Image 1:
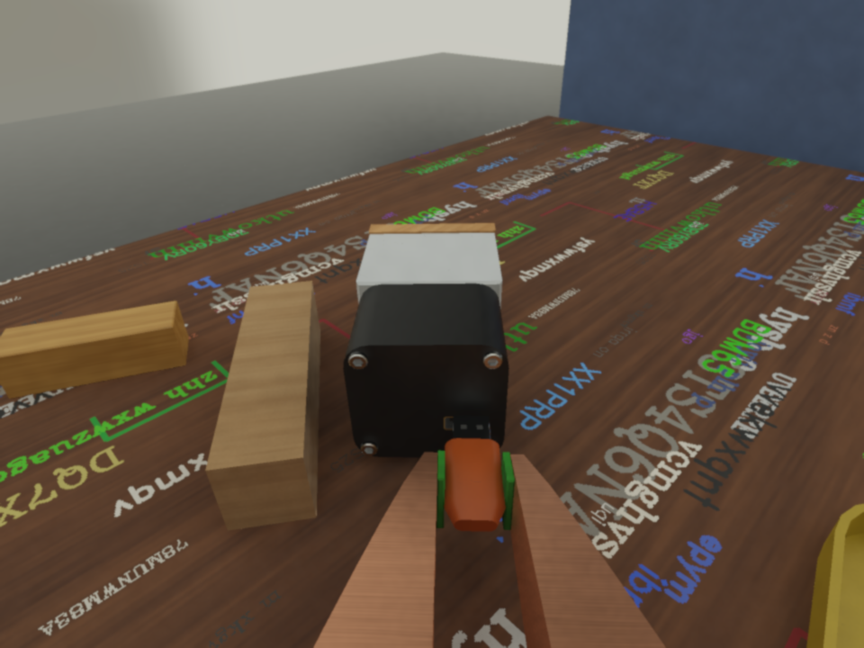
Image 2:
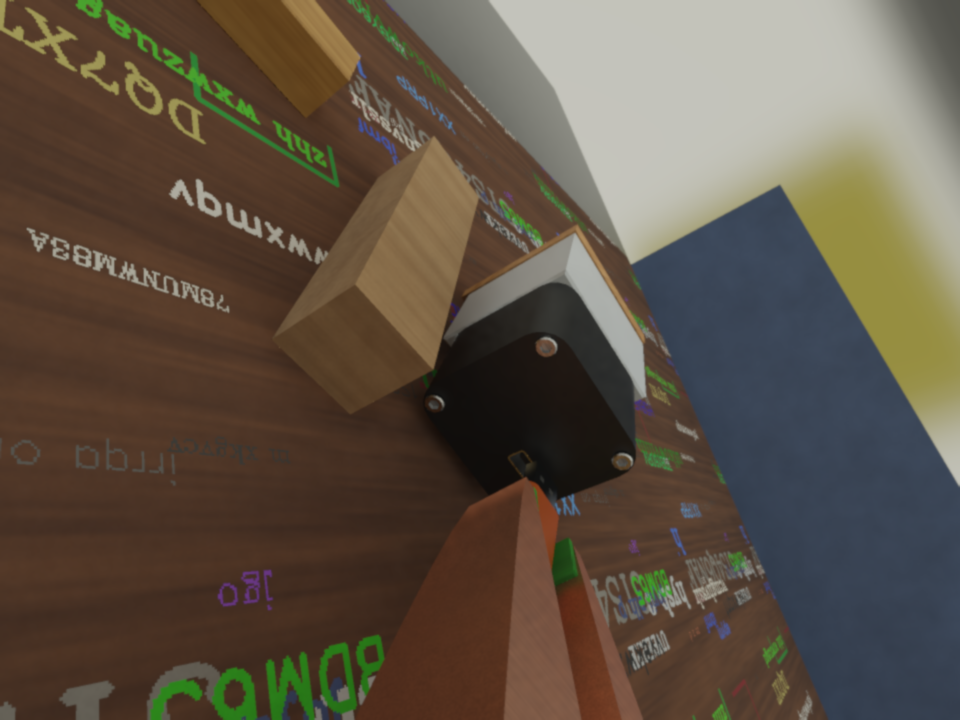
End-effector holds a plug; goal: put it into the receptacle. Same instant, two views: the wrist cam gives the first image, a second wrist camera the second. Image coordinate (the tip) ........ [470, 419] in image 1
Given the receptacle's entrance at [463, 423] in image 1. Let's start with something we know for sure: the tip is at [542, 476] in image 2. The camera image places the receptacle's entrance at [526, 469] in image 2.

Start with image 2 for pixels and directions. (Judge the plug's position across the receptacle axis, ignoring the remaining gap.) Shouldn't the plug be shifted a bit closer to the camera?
No

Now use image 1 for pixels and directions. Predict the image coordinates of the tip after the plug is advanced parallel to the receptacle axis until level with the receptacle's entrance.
[470, 413]

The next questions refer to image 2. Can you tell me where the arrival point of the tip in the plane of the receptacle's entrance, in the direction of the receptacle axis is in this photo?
[543, 469]

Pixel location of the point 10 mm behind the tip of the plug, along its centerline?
[538, 497]

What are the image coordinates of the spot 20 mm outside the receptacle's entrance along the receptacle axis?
[517, 512]

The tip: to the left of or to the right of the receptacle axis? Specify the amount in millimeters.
5.1 mm right

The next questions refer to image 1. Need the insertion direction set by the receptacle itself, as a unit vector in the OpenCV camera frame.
[0.03, -0.55, 0.83]

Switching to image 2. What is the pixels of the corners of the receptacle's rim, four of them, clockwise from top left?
[508, 457], [522, 451], [544, 481], [530, 486]

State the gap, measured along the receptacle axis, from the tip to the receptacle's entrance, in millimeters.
3.3

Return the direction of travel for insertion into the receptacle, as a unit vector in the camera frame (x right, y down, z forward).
[0.20, -0.46, 0.86]

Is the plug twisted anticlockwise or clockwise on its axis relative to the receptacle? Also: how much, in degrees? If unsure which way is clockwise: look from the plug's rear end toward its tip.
1.7° clockwise

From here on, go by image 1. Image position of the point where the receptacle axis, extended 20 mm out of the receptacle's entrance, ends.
[464, 467]

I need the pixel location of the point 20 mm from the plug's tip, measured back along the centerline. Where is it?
[472, 465]

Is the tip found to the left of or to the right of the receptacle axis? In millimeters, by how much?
2.6 mm right

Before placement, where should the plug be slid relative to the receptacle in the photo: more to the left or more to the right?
It should be slid more to the left.

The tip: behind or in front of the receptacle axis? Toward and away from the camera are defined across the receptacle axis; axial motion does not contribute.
in front

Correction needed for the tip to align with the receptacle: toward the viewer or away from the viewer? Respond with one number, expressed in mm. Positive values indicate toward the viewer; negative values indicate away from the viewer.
-4.6
